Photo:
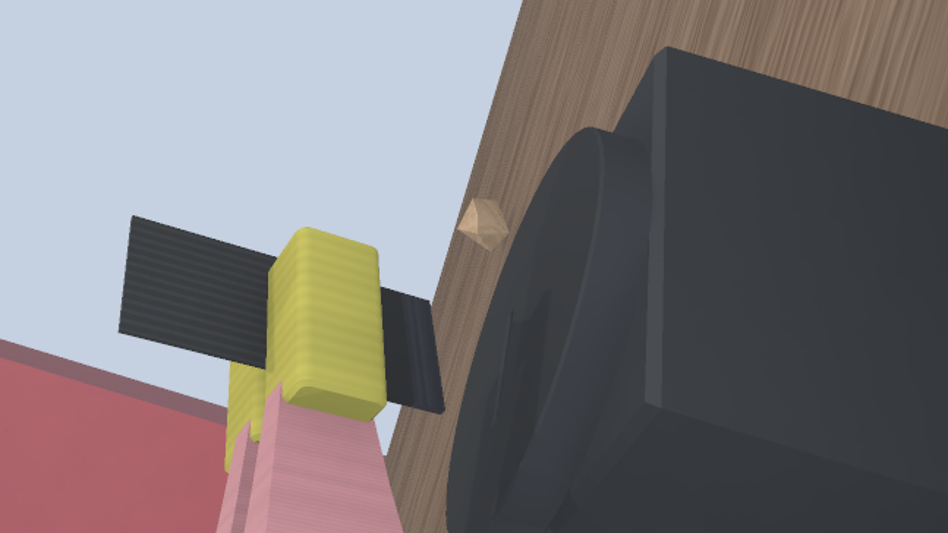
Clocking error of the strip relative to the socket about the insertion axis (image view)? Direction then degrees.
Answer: CCW 4 deg
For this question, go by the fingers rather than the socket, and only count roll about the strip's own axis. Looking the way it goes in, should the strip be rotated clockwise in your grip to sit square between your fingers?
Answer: Yes
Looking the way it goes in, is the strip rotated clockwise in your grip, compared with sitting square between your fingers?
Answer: No
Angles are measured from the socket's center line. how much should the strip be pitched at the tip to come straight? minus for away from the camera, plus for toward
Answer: +21°
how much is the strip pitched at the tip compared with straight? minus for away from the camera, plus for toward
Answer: -21°
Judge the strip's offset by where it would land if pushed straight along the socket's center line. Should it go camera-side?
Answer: No.
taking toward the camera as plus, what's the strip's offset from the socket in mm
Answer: +3.5 mm
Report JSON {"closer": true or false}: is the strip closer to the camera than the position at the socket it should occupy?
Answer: {"closer": true}
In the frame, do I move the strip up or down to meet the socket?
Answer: up
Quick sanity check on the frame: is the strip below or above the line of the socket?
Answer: Below
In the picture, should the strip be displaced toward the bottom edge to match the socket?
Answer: No
